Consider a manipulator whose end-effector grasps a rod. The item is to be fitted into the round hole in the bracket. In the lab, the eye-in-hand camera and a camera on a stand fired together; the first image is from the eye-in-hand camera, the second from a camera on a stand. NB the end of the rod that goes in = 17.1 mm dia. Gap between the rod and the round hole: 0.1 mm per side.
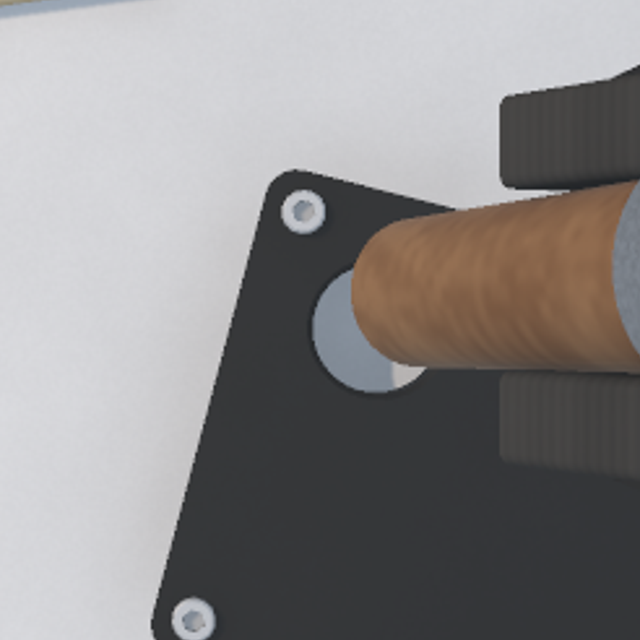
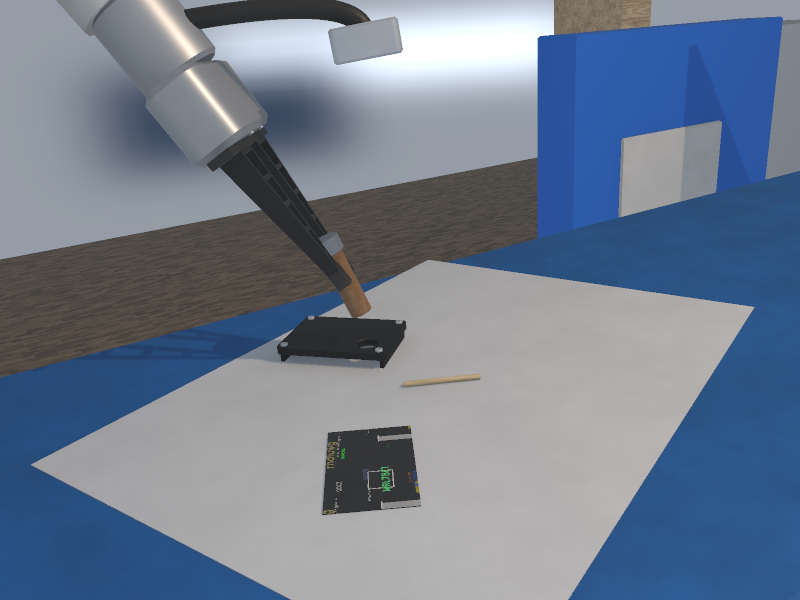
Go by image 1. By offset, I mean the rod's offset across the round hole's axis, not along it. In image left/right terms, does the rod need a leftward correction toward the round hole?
Yes
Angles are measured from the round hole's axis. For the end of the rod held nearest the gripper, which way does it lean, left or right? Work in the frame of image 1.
right
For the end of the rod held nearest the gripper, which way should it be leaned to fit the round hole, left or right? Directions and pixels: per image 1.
left
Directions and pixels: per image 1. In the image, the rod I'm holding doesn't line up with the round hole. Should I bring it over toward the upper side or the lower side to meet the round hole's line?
lower
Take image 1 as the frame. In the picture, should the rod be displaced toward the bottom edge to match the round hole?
Yes
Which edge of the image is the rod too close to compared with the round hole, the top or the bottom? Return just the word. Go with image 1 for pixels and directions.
top
